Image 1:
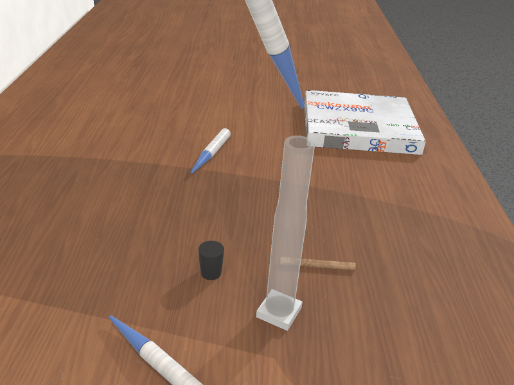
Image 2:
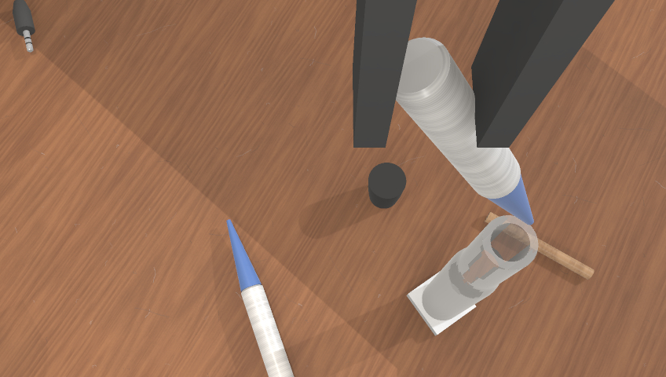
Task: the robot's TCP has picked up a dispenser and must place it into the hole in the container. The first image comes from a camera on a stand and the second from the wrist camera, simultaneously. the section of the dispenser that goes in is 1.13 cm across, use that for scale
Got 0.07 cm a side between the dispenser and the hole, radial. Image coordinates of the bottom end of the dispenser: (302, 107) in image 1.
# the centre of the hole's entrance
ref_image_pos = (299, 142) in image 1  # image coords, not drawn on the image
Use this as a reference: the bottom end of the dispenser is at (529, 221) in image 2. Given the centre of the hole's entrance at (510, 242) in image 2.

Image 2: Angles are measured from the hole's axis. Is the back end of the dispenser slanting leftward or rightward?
It slants leftward.
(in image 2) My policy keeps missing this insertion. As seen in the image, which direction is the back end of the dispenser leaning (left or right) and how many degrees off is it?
Left, 27.1 degrees
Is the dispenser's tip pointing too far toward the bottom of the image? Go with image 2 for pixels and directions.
Yes
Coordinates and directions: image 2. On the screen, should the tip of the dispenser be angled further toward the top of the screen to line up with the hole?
Yes
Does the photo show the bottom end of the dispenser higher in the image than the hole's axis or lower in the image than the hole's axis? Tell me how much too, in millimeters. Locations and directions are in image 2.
1.2 mm higher
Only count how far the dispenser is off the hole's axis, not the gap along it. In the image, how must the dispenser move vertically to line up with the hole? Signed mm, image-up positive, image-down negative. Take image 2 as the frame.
-1.2 mm
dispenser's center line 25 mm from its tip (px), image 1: (288, 71)
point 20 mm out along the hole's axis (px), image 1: (303, 111)
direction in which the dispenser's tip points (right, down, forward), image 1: [0.37, 0.66, 0.66]
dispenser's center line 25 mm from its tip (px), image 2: (509, 194)
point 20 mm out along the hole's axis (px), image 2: (528, 227)
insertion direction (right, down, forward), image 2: [0.00, 0.30, 0.95]
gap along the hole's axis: 22.3 mm
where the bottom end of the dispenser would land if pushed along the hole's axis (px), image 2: (509, 238)
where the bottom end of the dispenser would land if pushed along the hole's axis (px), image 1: (298, 141)
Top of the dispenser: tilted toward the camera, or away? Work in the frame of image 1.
Toward
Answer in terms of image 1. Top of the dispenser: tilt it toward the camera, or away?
Away
